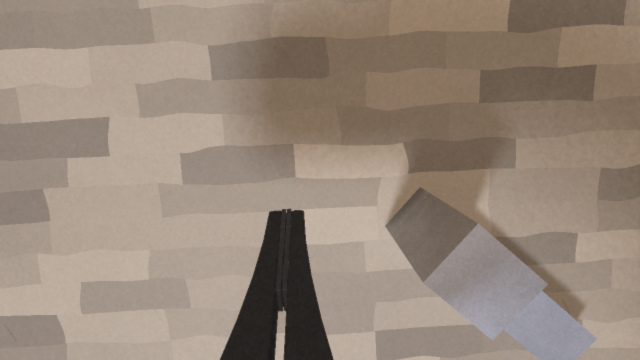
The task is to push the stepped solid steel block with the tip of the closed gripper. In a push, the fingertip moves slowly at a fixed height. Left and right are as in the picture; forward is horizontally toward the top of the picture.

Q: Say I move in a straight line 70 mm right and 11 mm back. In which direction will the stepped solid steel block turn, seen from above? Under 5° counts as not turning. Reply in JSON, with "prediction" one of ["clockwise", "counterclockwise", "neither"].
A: {"prediction": "clockwise"}

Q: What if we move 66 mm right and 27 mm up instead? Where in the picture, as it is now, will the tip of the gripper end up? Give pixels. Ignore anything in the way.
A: (515, 242)

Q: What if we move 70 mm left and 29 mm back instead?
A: (93, 298)

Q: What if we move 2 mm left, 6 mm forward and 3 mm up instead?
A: (282, 203)
